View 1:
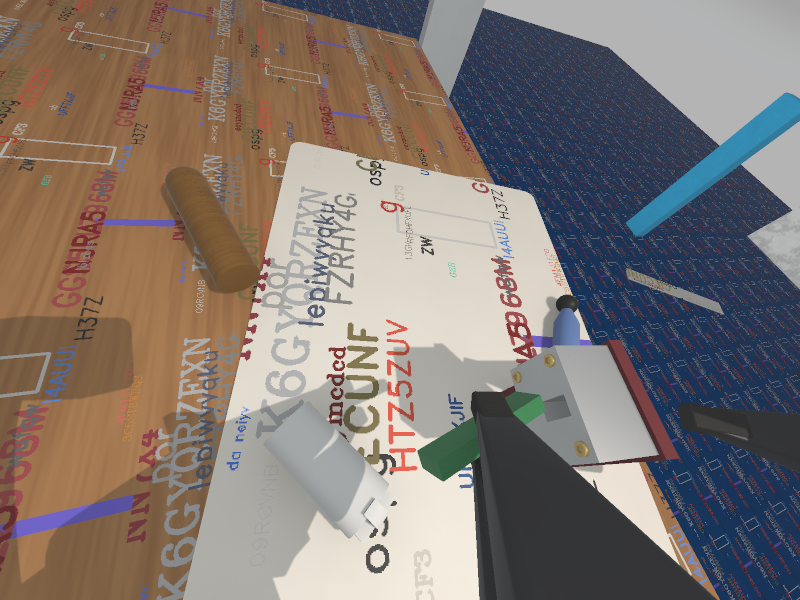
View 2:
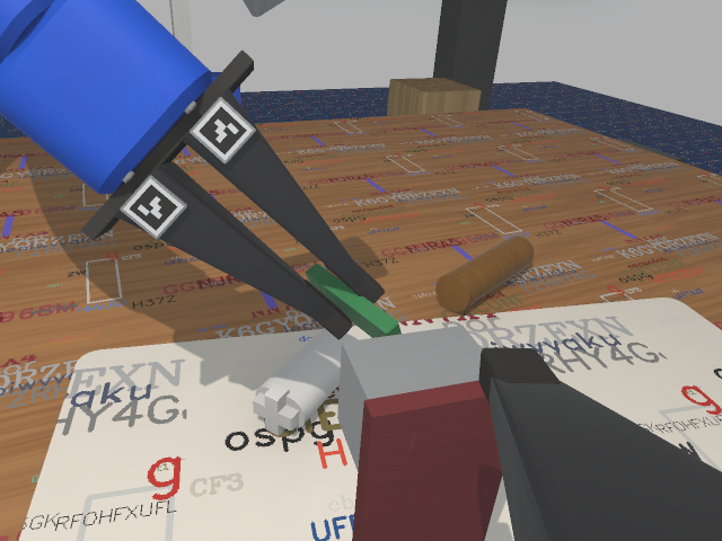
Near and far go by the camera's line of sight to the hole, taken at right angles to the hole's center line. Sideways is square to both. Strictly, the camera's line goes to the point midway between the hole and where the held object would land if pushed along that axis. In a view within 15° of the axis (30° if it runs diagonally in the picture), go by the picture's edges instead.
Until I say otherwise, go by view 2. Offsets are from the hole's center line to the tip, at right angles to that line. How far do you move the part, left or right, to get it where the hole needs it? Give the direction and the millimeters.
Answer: 4.2 mm left
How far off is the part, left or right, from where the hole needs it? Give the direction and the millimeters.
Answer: 4.2 mm right
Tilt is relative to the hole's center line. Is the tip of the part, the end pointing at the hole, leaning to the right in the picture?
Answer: Yes
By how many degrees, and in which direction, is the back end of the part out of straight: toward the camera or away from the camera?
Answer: 12°, toward the camera
